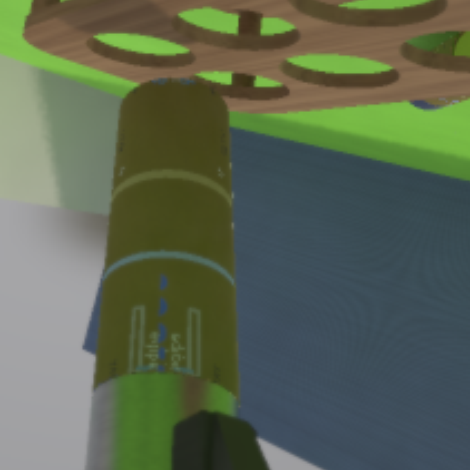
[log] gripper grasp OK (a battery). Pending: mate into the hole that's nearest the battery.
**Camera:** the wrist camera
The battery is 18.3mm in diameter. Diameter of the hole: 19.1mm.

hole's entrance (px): [140, 51]
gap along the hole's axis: 10.0 mm
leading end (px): [174, 113]
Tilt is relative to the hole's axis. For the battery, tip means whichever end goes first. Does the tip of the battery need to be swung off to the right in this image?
Yes.
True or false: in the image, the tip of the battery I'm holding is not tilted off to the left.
False
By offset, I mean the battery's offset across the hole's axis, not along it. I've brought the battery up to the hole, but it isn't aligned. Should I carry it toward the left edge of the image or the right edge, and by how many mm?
The left edge, 7.1 mm
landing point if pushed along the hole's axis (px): [181, 57]
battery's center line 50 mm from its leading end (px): [164, 421]
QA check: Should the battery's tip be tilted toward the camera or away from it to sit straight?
The tip should be tilted 30° toward the camera.
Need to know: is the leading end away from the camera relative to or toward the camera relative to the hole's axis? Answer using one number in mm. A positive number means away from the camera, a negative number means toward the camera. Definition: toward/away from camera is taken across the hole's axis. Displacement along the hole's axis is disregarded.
-0.5
